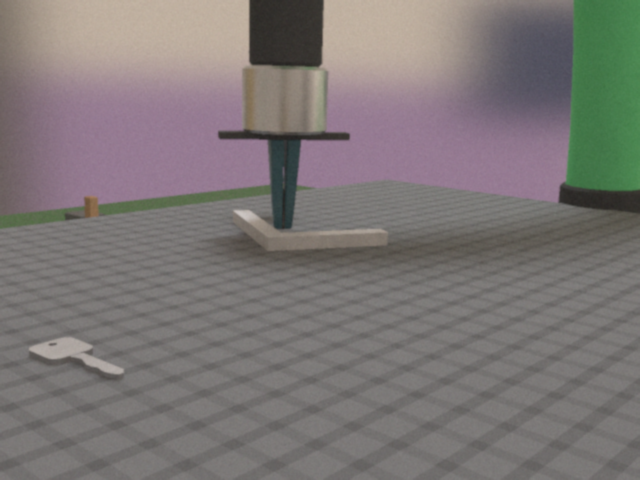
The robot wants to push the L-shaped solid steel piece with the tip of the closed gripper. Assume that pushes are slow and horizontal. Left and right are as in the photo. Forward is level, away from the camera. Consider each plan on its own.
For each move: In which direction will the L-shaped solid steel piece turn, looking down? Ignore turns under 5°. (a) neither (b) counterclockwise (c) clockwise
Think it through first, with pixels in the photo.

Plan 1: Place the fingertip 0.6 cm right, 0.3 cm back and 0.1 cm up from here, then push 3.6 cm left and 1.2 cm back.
Center of mass: (288, 232)
Path: (290, 228) to (244, 230)
Looking along the push, its line passes 1.6 cm right of the center of mass.
Pushing on the right turns it counterclockwise.
Answer: b

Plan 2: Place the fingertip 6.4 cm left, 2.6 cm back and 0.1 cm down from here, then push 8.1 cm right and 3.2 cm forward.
Center of mass: (288, 232)
Path: (200, 233) to (303, 228)
Looking along the push, its line passes 2.0 cm left of the center of mass.
Pushing on the left turns it clockwise.
Answer: c

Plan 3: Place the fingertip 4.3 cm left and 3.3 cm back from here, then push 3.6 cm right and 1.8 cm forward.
Center of mass: (288, 232)
Path: (225, 235) to (272, 232)
Looking along the push, its line passes 1.0 cm left of the center of mass.
Pushing on the left turns it clockwise.
Answer: c

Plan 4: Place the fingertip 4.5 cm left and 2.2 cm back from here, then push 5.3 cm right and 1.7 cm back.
Center of mass: (288, 232)
Path: (224, 232) to (291, 239)
Looking along the push, its line passes 1.7 cm right of the center of mass.
Pushing on the right turns it counterclockwise.
Answer: b

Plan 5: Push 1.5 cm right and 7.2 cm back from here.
Center of mass: (288, 232)
Path: (282, 228) to (299, 248)
Looking along the push, its line passes 0.1 cm right of the center of mass.
That leaves almost no lever to turn it.
Answer: a

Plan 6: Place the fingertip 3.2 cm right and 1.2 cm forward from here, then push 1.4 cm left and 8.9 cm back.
Center of mass: (288, 232)
Path: (321, 227) to (302, 250)
Looking along the push, its line passes 2.1 cm left of the center of mass.
Pushing on the left turns it clockwise.
Answer: c
